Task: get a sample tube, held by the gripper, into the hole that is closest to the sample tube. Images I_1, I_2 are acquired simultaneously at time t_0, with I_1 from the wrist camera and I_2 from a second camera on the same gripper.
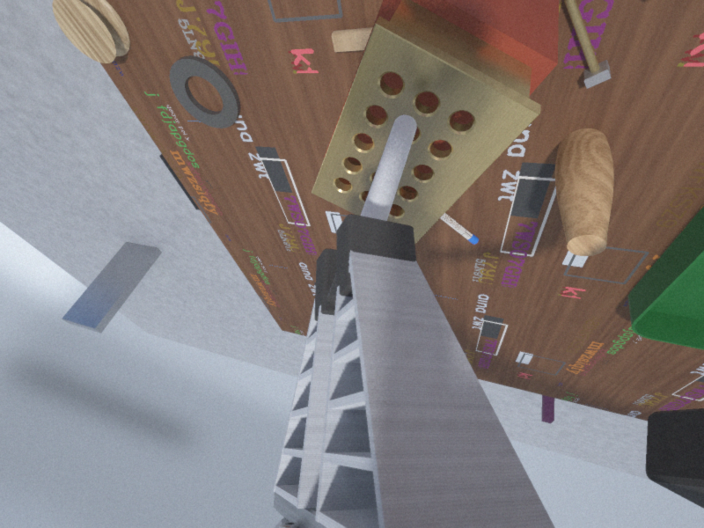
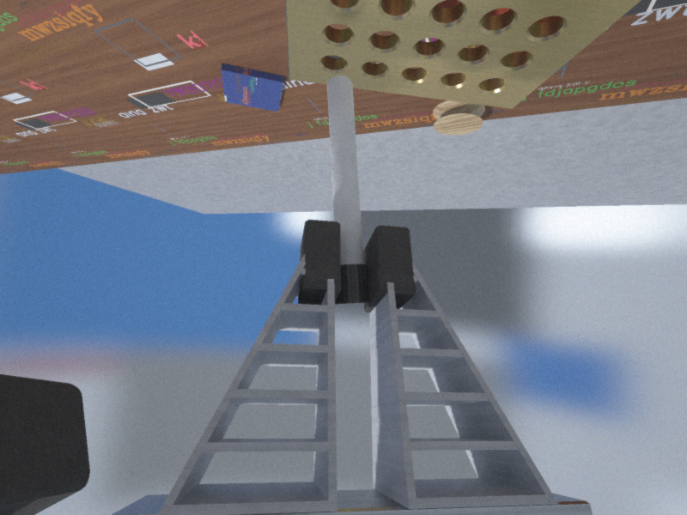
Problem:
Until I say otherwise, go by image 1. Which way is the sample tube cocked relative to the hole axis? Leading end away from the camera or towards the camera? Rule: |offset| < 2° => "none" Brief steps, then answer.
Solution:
If it were straight, the sample tube would be seen about 36° from end-on
It's seen about 43° from end-on
Its rear end leans 43 - 36 = 7° away from the camera, so its leading end points towards the camera
Final answer: Towards
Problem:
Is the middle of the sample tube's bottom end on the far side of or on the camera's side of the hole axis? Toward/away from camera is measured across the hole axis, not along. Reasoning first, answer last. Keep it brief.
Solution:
Image 1: leading end at x=406, y=123, hole at x=426, y=104
Image 2: leading end at x=339, y=82, hole at x=338, y=35
Let g be the gap along the axis, d the offset away from image 1's camera, and s the offset to the right in image 1
s ≈ -4.5 mm
In image 1 it looks 8.0 mm out along the axis: 0.54 g + 0.84 d + 0.02 s = 8.0
In image 2 it looks 13.2 mm out along the axis: 0.8 g - 0.07 d - 0.6 s = 13.2
Solving: g = 13.2 mm, d = 1.1 mm
Final answer: Far side
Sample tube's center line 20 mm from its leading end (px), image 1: x=391, y=164
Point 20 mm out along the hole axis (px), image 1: x=414, y=136
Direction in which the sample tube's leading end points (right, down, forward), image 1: [0.31, -0.85, 0.42]
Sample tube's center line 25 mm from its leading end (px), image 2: x=343, y=154
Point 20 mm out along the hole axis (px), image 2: x=333, y=94
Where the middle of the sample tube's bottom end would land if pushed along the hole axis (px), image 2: x=342, y=45
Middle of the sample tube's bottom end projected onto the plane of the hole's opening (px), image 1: x=413, y=103
